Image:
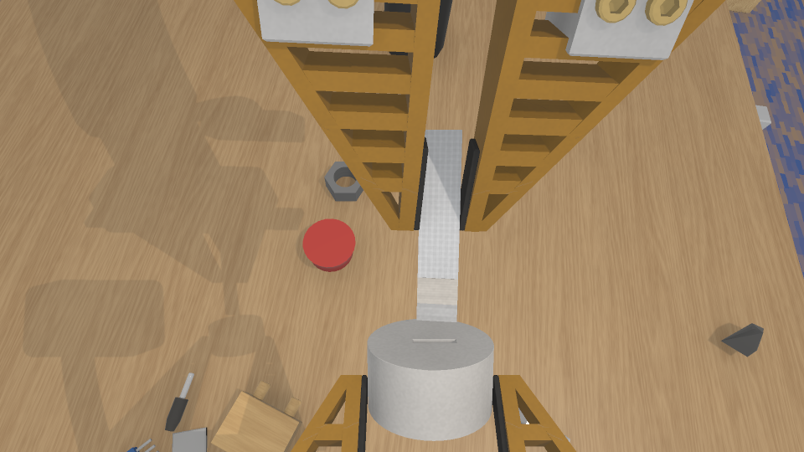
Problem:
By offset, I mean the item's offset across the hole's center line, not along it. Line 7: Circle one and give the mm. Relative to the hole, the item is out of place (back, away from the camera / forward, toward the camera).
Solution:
Forward, toward the camera, 4 mm
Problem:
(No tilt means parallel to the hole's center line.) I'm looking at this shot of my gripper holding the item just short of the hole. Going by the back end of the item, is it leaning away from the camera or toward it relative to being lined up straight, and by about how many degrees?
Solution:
Away from the camera, 5°
